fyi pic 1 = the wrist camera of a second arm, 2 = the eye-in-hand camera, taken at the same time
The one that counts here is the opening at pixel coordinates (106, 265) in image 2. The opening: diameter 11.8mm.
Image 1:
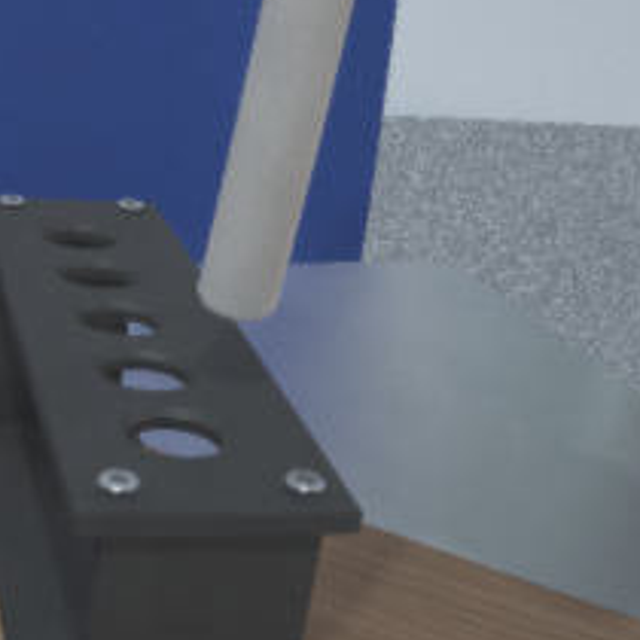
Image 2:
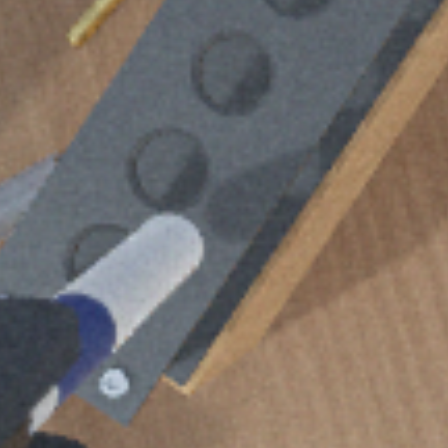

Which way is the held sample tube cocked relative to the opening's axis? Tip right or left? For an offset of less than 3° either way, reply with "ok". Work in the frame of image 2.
ok
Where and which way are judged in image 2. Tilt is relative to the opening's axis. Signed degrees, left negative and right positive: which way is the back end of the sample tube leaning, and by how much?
-2°
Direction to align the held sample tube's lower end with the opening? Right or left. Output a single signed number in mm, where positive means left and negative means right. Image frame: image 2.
14
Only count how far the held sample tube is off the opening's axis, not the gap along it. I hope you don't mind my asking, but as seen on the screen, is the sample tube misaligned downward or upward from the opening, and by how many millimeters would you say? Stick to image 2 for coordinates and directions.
Upward, 4 mm
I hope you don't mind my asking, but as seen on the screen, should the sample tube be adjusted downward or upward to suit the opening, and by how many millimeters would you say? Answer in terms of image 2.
Downward, 4 mm
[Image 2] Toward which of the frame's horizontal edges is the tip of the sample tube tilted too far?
Toward the top edge
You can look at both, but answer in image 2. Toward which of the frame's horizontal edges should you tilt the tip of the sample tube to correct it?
Toward the bottom edge
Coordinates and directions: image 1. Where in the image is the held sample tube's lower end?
(235, 302)
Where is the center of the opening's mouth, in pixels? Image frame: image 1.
(176, 430)
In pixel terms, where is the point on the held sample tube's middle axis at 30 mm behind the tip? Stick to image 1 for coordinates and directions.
(289, 82)
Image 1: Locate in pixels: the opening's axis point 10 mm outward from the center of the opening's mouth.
(185, 354)
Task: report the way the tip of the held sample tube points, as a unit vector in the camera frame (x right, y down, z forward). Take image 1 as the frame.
[-0.13, 0.86, 0.49]
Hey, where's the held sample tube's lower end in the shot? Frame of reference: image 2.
(171, 244)
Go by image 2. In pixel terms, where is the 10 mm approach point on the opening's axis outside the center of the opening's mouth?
(89, 270)
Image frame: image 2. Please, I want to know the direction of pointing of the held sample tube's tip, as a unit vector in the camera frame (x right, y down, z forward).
[0.00, -0.28, 0.96]
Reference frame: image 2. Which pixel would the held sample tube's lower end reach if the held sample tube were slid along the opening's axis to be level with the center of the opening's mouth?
(189, 239)
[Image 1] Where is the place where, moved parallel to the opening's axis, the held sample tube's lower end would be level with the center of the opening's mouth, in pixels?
(223, 393)
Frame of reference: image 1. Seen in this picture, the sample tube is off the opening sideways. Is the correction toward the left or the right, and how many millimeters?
Toward the left, 5 mm
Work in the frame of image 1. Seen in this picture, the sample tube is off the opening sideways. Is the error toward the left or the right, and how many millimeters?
Toward the right, 5 mm
